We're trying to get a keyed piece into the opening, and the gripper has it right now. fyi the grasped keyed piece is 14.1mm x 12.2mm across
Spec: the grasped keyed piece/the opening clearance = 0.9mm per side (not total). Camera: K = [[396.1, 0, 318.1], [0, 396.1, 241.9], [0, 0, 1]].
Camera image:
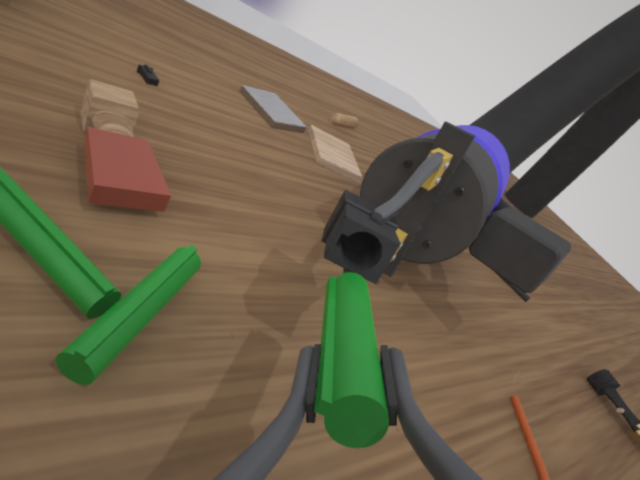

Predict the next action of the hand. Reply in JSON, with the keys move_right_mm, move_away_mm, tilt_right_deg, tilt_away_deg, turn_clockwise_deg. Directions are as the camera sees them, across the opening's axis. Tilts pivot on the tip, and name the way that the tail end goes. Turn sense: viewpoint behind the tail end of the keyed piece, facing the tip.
{"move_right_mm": 4.8, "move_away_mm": -11.4, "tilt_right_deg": -1, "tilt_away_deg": 0, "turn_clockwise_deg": 2}
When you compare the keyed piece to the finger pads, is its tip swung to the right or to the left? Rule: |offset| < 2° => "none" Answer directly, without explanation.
none
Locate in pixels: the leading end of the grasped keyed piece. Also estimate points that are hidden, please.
(349, 289)
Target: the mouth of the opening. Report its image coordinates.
(361, 251)
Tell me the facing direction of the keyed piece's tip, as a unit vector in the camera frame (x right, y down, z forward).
[0.06, -0.29, 0.95]
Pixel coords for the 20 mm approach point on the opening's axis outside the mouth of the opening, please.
(364, 272)
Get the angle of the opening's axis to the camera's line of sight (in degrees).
18
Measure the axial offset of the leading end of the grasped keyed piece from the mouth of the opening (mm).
5.3
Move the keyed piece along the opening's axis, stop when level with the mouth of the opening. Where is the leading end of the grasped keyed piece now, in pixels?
(349, 283)
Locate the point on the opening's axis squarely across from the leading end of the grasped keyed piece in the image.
(362, 256)
